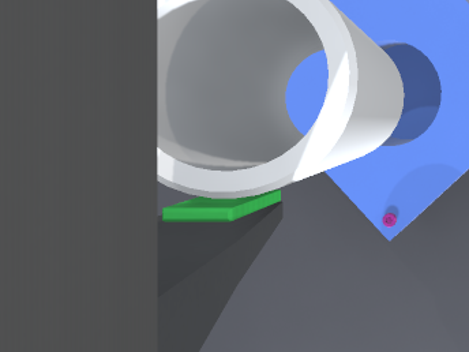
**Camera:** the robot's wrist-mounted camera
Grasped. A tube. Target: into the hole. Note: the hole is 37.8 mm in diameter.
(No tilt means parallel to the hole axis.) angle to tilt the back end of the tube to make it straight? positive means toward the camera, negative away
-11°
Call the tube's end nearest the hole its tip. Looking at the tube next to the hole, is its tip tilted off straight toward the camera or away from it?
Its tip is tilted off away from the camera.
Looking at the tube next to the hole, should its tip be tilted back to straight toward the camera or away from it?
Its tip should be tilted back toward the camera.
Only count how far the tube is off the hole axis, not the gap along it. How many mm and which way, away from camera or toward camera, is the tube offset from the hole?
1 mm away from the camera.
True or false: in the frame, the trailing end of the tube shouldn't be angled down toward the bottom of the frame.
False
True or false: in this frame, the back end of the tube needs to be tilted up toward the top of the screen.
False
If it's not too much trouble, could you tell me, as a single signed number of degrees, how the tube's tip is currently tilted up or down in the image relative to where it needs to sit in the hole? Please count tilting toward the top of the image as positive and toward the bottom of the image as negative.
-3°
